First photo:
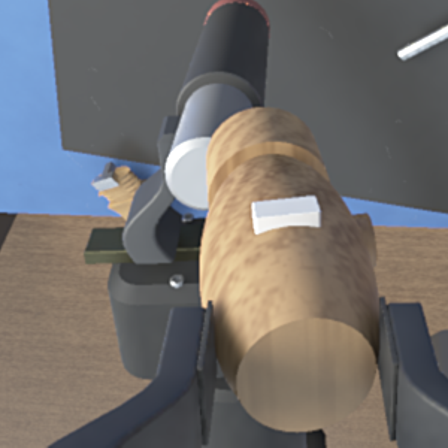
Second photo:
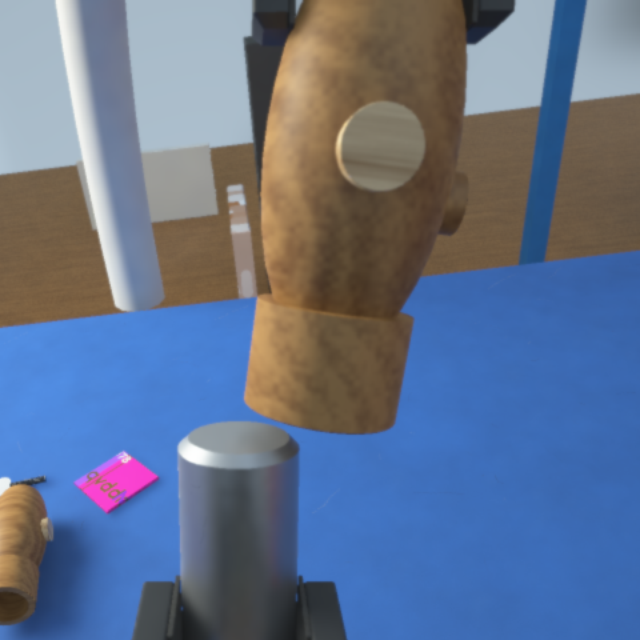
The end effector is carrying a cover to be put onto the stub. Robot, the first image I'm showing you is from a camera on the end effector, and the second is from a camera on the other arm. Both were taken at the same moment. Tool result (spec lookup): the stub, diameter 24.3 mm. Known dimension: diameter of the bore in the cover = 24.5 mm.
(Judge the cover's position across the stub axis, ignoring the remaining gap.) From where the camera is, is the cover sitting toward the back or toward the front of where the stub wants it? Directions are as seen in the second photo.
back
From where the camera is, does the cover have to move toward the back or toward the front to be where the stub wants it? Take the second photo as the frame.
front
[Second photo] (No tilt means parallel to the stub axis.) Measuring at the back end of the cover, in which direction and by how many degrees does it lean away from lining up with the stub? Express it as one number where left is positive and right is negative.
-7°
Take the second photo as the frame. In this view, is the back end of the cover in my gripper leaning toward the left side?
No
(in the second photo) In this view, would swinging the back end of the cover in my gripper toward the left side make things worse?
No
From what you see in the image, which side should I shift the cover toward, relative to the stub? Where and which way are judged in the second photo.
The left
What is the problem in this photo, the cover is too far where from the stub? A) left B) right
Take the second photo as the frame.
B
